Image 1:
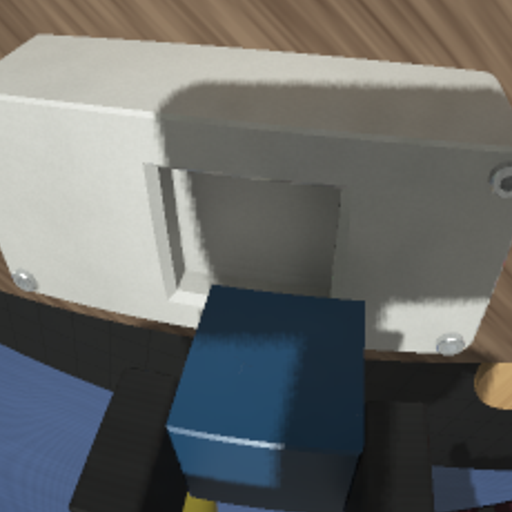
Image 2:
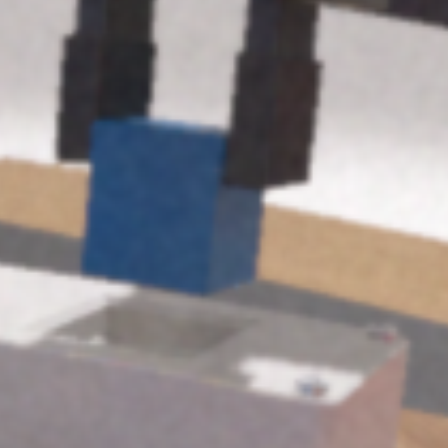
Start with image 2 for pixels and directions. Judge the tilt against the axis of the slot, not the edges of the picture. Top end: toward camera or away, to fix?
toward

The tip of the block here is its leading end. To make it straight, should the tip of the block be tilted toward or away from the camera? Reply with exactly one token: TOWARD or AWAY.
AWAY

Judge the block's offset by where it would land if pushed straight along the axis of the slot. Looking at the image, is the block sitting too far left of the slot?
No

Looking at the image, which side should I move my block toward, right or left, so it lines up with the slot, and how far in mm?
Left, 4.8 mm

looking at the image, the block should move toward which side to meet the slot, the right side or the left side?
the left side

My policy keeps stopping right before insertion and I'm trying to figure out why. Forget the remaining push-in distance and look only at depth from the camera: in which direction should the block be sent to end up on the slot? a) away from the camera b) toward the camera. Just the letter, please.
a

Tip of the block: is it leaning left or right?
Left.

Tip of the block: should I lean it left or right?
Right.
